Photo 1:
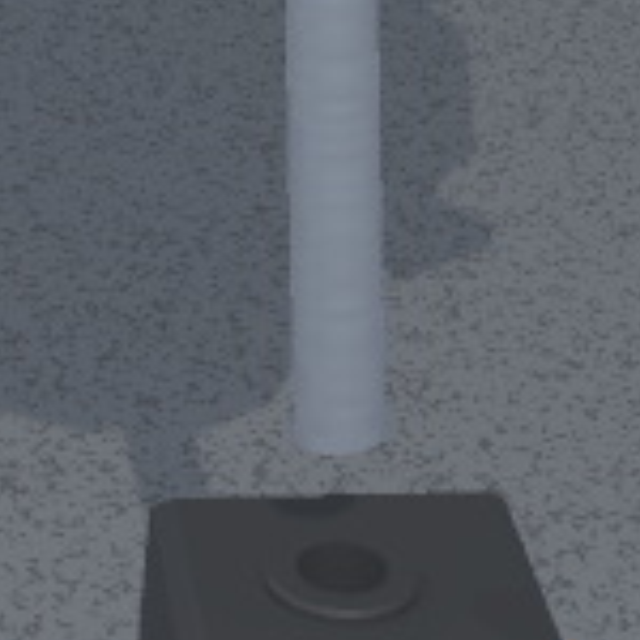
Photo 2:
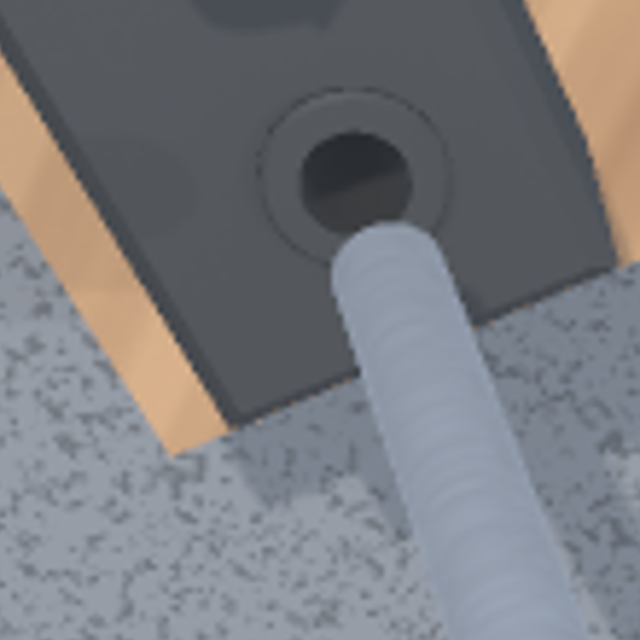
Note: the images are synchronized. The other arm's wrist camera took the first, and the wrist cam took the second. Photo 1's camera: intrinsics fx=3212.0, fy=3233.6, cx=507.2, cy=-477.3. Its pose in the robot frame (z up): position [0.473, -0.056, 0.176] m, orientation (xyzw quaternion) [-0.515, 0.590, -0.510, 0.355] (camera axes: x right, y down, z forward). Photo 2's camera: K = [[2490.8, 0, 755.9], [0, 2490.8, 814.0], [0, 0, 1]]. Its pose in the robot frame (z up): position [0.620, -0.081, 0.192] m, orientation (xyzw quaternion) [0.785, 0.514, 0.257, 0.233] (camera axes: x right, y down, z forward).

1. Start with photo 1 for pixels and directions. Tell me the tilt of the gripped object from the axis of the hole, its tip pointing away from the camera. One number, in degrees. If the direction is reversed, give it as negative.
-6
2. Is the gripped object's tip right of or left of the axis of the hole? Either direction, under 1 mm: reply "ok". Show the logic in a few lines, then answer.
Tip at (339, 435), hole at (342, 567)
Gap along the axis ≈ 10.1 mm
Pushed straight in, it lands at (326, 557)
Its miss has a component of 16.8 px left
Scale that way ≈ 13.26 px/mm
Offset = 16.8 / 13.26 = 1.3 mm
Answer: Left
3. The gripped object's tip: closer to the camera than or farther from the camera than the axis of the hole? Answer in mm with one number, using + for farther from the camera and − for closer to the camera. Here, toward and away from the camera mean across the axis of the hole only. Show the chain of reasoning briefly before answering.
Photo 1: tip at (339, 435), hole at (342, 567)
Photo 2: tip at (388, 273), hole at (355, 185)
Let g be the gap along the axis, d the offset away from photo 1's camera, and s the offset to the right in photo 1
s ≈ -1.3 mm
In photo 1 it looks 9.3 mm out along the axis: 0.86 g + 0.52 d = 9.3
In photo 2 it looks 5.2 mm out along the axis: 0.42 g + 0.9 d + 0.13 s = 5.2
Solving: g = 10.0 mm, d = 1.3 mm
Answer: 1.3
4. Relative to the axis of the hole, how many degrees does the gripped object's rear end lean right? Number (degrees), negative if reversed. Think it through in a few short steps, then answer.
Tip at (339, 435)
30 mm back along its center line: (332, 44)
If it were straight, that would be at (378, 60)
The difference has a component of 48.0 px left
At about 13.66 px/mm, that's 48.0 / 13.66 = 3.5 mm
Its rear end leans asin(3.5 / 30) = 7° that way, so its tip points right
Answer: -7
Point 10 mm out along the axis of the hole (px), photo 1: (355, 446)
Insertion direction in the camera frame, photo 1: [-0.11, 0.97, 0.23]
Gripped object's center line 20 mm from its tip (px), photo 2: (457, 466)
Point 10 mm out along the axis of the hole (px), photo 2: (362, 258)
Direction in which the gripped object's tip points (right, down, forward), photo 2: [-0.29, -0.67, 0.68]
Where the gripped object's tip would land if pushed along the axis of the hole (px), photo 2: (380, 199)
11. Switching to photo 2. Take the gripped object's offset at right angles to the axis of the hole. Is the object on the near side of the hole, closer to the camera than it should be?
No
